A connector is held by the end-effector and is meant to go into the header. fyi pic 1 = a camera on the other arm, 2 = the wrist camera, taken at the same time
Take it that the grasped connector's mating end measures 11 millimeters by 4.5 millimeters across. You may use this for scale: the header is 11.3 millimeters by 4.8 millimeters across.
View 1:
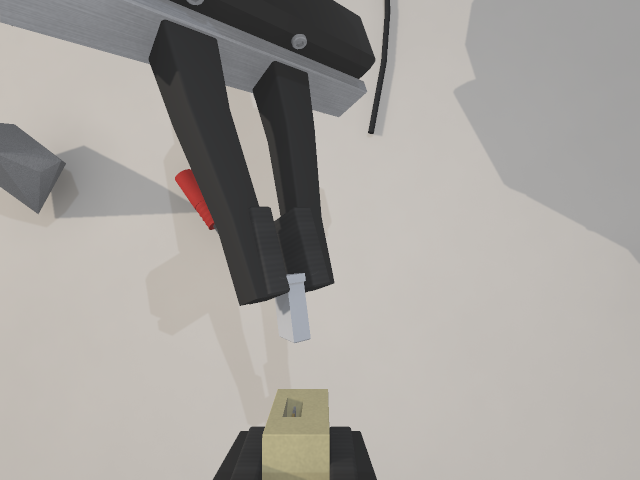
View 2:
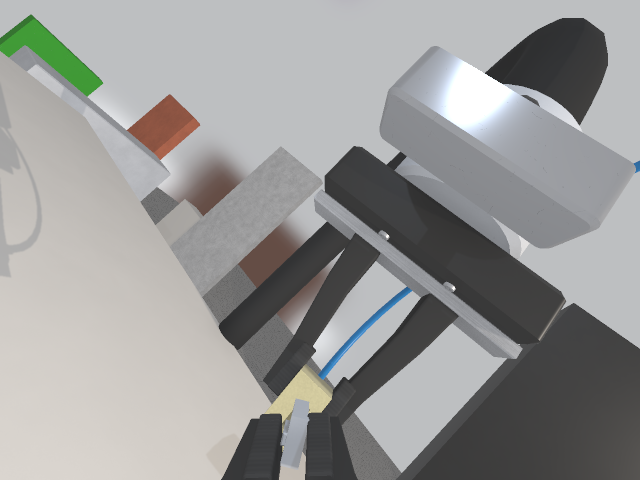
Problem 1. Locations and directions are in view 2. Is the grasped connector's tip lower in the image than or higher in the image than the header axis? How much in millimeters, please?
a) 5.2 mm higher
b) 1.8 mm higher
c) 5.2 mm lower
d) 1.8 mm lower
a
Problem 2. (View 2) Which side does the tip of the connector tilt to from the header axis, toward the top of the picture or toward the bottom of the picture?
up
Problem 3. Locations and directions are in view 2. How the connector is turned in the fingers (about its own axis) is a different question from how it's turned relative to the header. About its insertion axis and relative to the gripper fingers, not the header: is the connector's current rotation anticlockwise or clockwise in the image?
clockwise
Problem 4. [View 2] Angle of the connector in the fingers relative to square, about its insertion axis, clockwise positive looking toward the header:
+15°
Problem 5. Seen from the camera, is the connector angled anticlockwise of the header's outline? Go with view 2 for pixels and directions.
Yes
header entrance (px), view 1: [293, 406]
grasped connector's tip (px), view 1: [294, 338]
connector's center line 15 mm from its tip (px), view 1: [287, 280]
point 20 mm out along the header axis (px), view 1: [294, 332]
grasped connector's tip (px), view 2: [298, 417]
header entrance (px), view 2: [295, 417]
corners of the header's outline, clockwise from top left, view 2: [300, 400], [310, 410], [289, 435], [280, 425]
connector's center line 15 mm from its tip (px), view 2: [295, 440]
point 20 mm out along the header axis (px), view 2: [286, 435]
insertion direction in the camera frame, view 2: [0.06, 0.27, 0.96]
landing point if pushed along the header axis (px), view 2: [305, 402]
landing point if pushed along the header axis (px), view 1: [293, 418]
